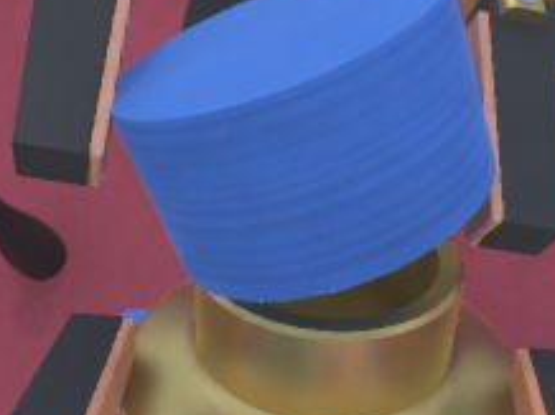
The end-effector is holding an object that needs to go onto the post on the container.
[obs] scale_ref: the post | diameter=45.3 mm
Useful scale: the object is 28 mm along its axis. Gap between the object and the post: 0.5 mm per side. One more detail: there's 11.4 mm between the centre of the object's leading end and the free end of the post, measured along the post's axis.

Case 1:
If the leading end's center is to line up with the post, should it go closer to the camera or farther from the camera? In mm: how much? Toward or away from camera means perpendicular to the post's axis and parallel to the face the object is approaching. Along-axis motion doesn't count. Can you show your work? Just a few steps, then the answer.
Leading end at [331, 201], post at [328, 251]
Gap along the axis ≈ 11.4 mm
Pushed straight on, it lands at [327, 262]
Its miss has a component of 11.2 px closer to the camera
Scale that way ≈ 3.27 px/mm
Offset = 11.2 / 3.27 = 3.4 mm
So: Farther, 3.4 mm
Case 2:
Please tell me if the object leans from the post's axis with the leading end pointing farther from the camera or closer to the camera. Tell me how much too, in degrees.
0 degrees
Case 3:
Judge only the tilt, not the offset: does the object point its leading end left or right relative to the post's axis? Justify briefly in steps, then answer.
Leading end at [331, 201]
20 mm back along its center line: [290, 86]
If it were straight, that would be at [341, 80]
The difference has a component of 50.5 px left
At about 6.91 px/mm, that's 50.5 / 6.91 = 7.3 mm
Its tail end leans asin(7.3 / 20) = 21° that way, so its leading end points right
So: Right
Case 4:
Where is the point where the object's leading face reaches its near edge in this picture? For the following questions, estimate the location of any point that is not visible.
[324, 296]
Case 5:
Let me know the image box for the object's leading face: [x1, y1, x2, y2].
[183, 122, 496, 303]
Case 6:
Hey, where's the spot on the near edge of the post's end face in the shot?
[322, 330]
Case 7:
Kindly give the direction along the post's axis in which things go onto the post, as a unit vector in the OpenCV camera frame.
[-0.02, 0.84, 0.54]
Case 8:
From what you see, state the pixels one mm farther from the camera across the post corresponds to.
3.2
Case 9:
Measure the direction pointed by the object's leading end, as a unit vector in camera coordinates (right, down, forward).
[0.35, 0.81, 0.47]
